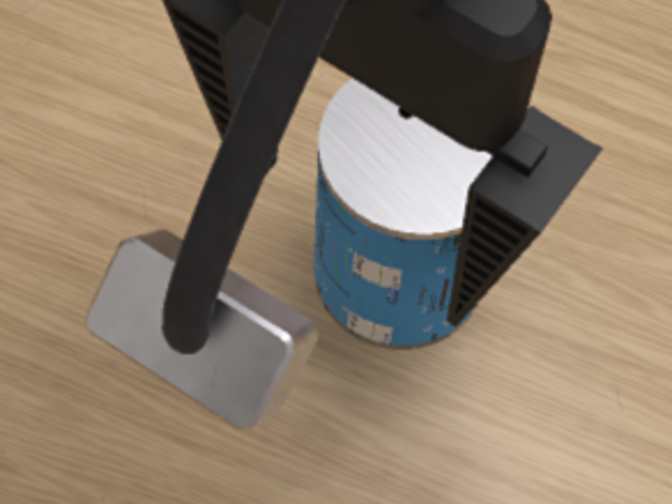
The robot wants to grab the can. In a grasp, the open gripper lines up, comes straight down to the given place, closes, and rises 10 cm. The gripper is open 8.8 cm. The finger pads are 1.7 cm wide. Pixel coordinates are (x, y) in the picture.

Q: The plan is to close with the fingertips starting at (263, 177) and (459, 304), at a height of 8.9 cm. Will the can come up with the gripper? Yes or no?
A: No
